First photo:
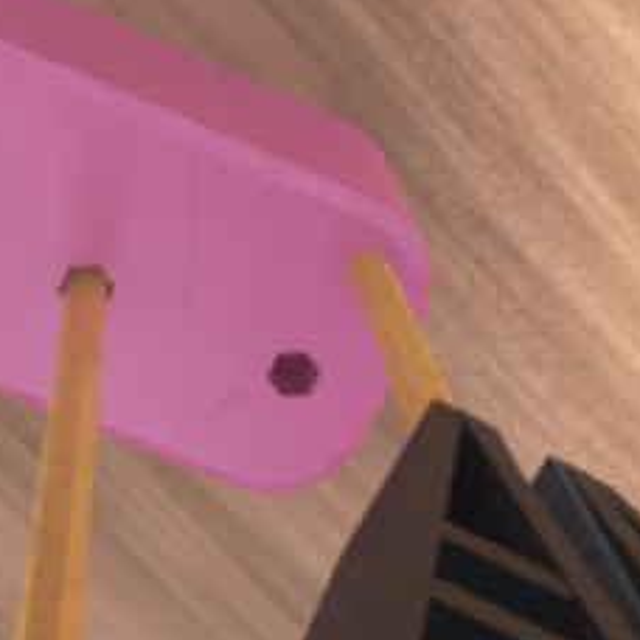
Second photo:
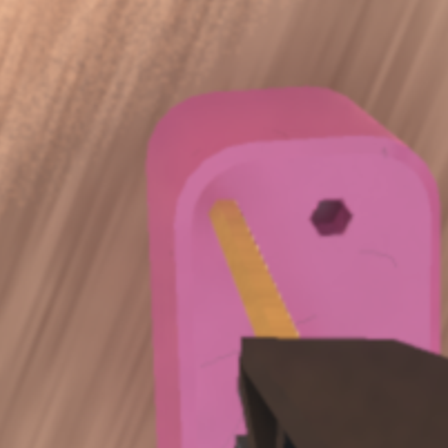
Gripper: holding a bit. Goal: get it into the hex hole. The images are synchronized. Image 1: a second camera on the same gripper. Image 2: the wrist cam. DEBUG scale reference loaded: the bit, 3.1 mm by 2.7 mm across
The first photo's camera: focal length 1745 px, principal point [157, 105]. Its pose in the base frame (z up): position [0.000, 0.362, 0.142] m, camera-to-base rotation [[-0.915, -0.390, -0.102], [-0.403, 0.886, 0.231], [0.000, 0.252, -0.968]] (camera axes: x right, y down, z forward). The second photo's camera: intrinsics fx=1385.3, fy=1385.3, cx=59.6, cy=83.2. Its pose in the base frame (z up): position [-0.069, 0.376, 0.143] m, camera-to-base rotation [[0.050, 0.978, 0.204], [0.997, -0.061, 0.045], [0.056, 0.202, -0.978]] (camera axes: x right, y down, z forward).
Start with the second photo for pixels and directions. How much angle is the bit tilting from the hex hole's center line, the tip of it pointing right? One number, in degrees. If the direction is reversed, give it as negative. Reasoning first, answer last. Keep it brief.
Tip at [224, 213]
20 mm back along its center line: [258, 291]
If it were straight, that would be at [270, 289]
The difference has a component of 11.4 px left
At about 12.97 px/mm, that's 11.4 / 12.97 = 0.9 mm
Its rear end leans asin(0.9 / 20) = 3° that way, so its tip points right
Answer: 3
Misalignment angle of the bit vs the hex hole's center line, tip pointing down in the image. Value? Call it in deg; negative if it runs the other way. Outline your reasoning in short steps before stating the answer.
Tip at [224, 213]
20 mm back along its center line: [258, 291]
If it were straight, that would be at [270, 289]
The difference has a component of 2.1 px down in the image
At about 12.44 px/mm, that's 2.1 / 12.44 = 0.2 mm
Its rear end leans asin(0.2 / 20) = 1° that way, so its tip points up in the image
Answer: -1
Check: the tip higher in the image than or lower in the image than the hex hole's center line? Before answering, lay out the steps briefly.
Tip at [224, 213], hex hole at [331, 218]
Gap along the axis ≈ 0.2 mm
Pushed straight in, it lands at [224, 212]
Its miss has a component of 7.5 px up in the image
Scale that way ≈ 10.57 px/mm
Offset = 7.5 / 10.57 = 0.7 mm
Answer: higher
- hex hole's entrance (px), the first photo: [294, 375]
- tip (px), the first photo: [367, 266]
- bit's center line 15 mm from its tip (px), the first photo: [397, 337]
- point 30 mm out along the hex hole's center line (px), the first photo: [334, 588]
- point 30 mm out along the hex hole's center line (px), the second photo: [438, 345]
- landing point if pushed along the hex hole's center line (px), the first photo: [366, 265]
